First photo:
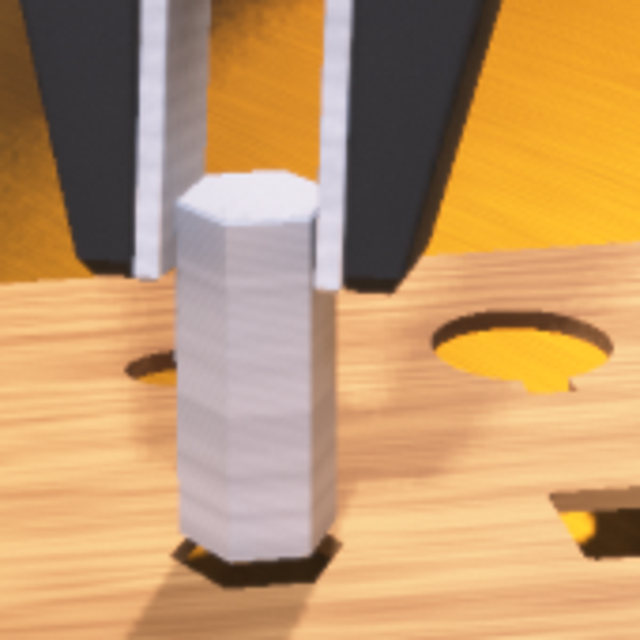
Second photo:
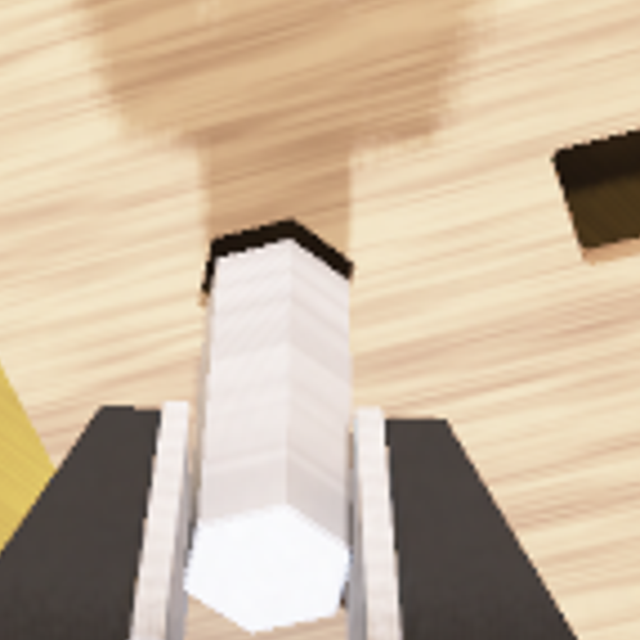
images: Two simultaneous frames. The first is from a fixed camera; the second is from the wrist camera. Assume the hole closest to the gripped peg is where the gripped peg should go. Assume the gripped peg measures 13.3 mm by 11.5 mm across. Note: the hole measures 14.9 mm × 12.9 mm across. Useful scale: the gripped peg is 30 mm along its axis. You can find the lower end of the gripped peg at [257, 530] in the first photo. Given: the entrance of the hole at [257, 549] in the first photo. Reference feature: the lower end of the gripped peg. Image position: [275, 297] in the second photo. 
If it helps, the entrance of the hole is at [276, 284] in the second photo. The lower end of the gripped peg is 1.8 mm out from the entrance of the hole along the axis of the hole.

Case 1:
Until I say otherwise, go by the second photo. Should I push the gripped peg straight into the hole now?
Yes. It's lined up and straight, so push it straight in.

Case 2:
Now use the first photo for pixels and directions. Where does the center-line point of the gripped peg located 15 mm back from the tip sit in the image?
[256, 365]

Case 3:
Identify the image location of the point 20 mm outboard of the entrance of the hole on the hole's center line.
[256, 330]

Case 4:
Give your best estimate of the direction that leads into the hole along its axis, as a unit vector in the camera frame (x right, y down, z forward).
[0.02, 0.94, 0.35]

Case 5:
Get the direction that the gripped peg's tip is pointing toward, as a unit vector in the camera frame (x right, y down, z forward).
[0.02, 0.94, 0.35]

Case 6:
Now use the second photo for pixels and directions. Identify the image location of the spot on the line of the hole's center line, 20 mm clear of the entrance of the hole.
[270, 452]

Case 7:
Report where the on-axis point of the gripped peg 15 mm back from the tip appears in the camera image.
[272, 421]

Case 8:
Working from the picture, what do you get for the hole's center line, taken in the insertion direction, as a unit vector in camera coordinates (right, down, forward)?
[0.03, -0.45, 0.89]

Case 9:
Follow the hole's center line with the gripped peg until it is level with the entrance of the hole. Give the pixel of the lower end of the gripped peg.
[276, 283]

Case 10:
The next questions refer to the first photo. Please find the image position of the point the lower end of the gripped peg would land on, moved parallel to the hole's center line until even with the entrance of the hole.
[257, 549]

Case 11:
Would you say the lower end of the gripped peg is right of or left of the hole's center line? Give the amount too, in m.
0.000 m

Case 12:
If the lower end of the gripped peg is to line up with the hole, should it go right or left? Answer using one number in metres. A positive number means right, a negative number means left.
0.000
